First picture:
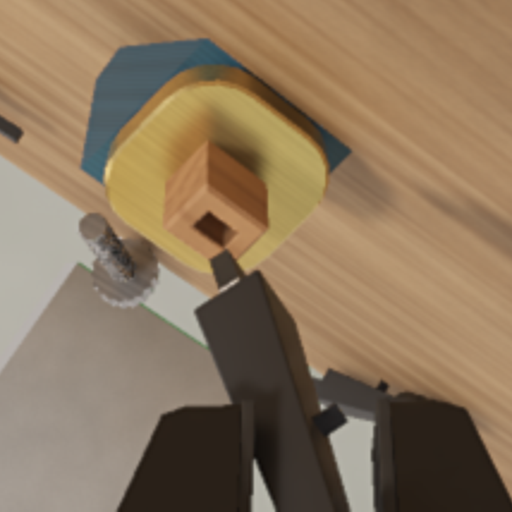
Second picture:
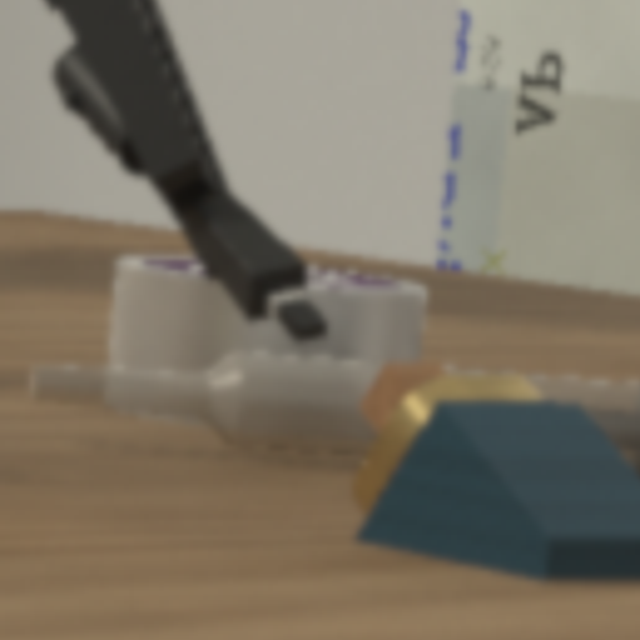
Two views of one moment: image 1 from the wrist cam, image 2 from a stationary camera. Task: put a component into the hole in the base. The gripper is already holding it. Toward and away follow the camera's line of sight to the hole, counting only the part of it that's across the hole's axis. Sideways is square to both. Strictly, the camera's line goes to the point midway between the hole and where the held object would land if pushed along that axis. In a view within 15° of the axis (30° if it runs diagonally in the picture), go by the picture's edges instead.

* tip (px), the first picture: (227, 267)
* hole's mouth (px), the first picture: (215, 230)
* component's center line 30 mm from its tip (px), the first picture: (306, 492)
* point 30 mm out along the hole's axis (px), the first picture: (212, 438)
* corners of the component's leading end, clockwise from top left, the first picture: (207, 259), (227, 246), (247, 275), (228, 287)
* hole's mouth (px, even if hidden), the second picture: (397, 383)
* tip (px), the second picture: (312, 332)
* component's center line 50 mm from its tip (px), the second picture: (102, 92)
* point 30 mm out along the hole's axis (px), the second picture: (249, 198)
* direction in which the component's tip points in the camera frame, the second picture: [0.37, 0.51, -0.77]
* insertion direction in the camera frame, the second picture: [0.43, 0.63, -0.64]
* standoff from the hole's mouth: 11.8 mm
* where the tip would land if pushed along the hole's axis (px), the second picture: (372, 407)
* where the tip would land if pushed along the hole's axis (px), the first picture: (227, 197)
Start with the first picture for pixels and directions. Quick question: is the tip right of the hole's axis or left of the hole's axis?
right
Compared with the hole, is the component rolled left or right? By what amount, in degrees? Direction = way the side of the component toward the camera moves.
right, 19°
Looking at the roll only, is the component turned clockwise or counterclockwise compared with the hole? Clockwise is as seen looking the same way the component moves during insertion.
clockwise
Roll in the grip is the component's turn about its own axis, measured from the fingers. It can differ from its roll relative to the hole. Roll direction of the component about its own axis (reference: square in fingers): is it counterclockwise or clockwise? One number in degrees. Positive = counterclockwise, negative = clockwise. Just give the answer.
32
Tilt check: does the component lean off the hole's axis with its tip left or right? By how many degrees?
left, 10°
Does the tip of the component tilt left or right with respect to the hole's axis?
left
